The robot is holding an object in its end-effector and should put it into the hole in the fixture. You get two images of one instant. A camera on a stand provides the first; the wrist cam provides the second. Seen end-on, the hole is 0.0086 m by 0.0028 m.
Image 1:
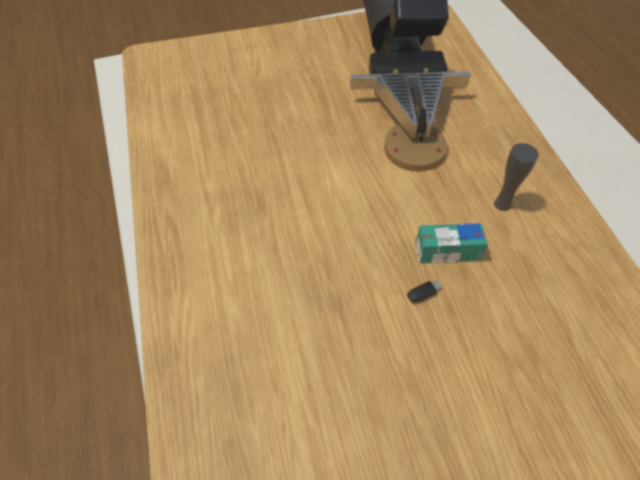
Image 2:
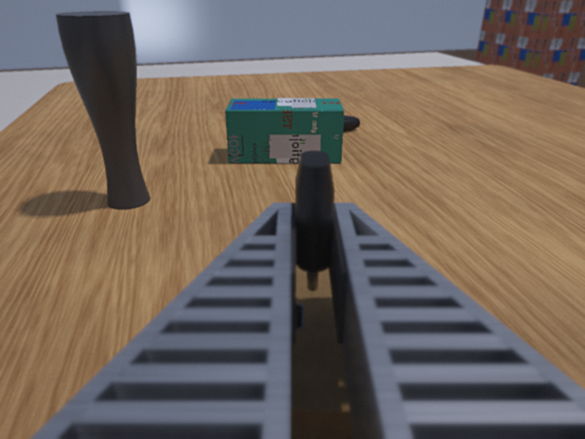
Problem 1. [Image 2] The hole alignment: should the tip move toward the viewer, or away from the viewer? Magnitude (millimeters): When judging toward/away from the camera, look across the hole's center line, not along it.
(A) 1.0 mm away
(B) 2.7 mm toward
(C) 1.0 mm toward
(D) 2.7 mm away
B
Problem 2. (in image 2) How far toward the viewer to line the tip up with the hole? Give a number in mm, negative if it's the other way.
2.7
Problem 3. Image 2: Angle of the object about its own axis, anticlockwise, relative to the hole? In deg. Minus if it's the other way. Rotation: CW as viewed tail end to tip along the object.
2.6
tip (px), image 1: [418, 134]
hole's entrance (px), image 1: [420, 138]
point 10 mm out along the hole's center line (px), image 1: [422, 131]
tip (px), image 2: [312, 281]
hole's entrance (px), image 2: [296, 316]
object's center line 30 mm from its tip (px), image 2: [315, 164]
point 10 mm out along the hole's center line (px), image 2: [296, 283]
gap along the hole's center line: 8.7 mm
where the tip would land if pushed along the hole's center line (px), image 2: [311, 309]
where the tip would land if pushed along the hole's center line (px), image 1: [417, 140]
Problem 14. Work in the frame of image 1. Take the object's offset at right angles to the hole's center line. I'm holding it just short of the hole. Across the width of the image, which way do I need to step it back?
To the right.
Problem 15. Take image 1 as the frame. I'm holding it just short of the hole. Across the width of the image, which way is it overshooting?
To the left.
